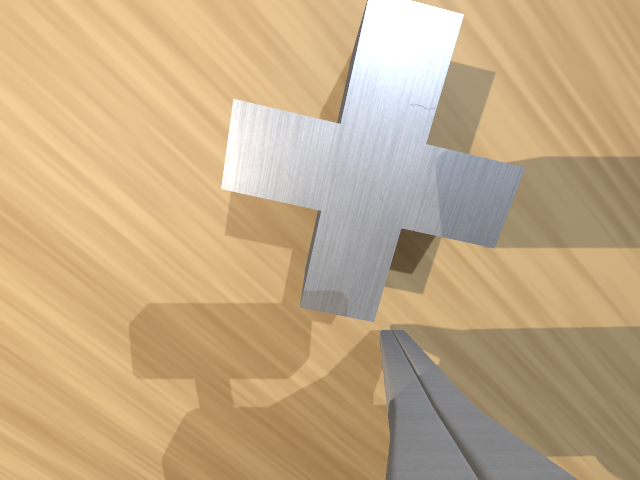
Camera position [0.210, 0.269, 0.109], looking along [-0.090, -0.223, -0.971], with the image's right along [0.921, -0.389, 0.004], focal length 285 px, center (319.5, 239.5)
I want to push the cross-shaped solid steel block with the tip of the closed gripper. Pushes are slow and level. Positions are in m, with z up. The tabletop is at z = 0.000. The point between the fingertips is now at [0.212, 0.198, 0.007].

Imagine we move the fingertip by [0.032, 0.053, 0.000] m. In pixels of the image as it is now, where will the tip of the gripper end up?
[426, 180]

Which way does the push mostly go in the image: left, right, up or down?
up

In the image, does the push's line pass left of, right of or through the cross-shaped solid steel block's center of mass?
Right of it

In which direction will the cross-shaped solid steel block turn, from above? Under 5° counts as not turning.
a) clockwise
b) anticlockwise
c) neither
b

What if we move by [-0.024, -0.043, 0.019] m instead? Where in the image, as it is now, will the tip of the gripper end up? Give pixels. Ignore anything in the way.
[382, 476]

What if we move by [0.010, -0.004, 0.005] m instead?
[423, 339]

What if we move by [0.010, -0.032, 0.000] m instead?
[437, 388]

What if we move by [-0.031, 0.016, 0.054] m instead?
[295, 463]
